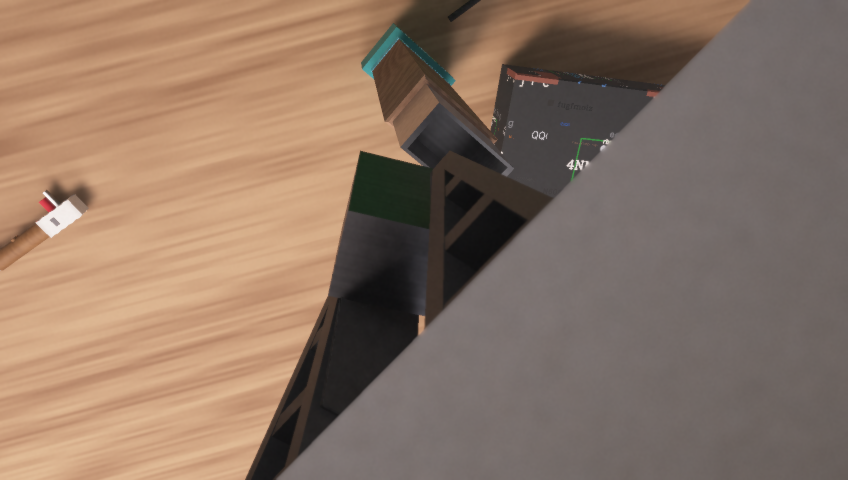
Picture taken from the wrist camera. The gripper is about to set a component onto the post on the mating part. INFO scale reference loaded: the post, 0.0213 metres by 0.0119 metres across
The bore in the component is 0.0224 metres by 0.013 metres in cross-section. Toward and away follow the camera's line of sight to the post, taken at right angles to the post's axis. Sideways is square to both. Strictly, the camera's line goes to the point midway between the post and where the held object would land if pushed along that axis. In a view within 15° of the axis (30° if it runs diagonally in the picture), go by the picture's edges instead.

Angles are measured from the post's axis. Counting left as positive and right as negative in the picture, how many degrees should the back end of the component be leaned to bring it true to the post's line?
-9°
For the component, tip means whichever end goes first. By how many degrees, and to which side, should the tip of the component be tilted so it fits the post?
9° to the left
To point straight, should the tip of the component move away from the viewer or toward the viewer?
away
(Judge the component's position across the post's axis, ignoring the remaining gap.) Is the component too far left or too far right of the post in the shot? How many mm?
Left, 10.7 mm
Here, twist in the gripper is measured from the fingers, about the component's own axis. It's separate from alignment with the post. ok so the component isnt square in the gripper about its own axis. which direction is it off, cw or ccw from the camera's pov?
ccw
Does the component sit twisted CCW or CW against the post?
It sits twisted 27° CCW.
